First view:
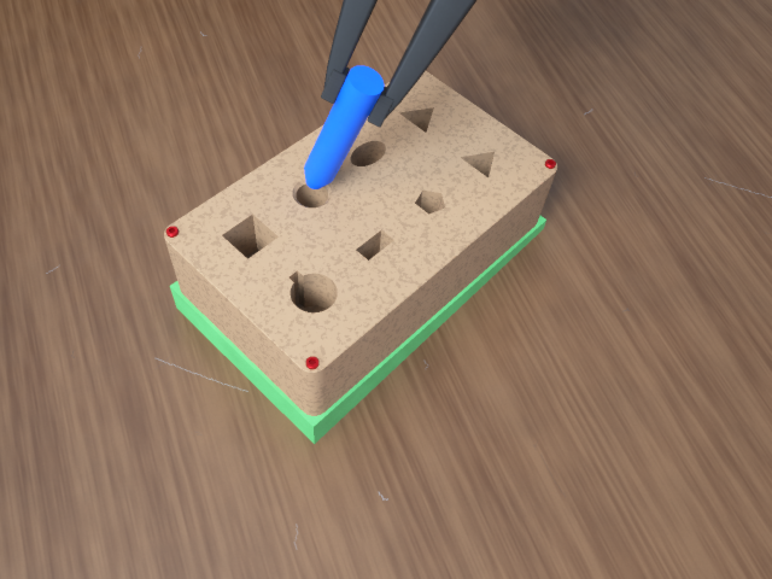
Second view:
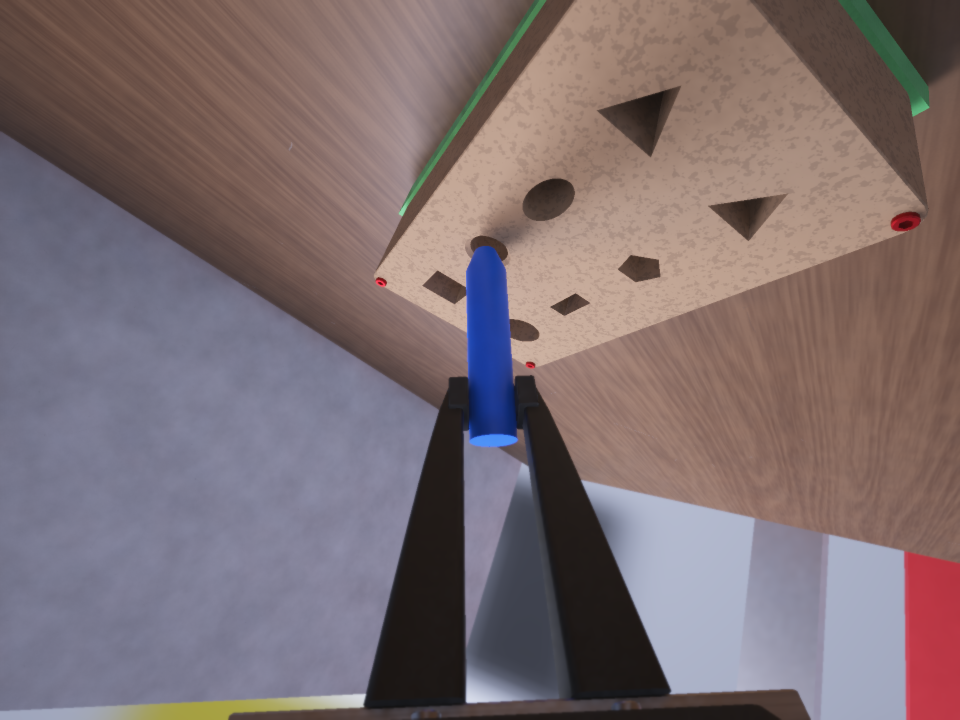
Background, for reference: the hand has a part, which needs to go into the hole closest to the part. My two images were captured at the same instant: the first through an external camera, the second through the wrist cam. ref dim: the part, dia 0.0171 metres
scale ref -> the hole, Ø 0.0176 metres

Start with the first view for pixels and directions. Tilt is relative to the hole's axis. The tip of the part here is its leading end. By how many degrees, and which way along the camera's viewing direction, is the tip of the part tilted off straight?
6° away from the camera
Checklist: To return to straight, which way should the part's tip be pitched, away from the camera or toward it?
The tip should be pitched 6° toward the camera.
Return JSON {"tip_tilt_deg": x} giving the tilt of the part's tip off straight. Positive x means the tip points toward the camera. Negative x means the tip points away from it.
{"tip_tilt_deg": -6}
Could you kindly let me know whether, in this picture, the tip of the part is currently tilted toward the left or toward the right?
The tip is tilted toward the left.
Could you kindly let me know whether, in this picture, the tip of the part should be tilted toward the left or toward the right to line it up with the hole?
The tip should be tilted toward the right.
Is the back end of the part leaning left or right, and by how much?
Right, 17°
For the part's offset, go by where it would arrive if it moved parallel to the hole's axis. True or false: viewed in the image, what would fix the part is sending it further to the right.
False
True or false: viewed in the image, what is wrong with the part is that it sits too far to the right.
True
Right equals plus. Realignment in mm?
-1.3 mm
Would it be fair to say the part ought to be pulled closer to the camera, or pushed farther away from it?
pulled
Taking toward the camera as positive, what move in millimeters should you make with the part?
4.2 mm
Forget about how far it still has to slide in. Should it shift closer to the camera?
Yes
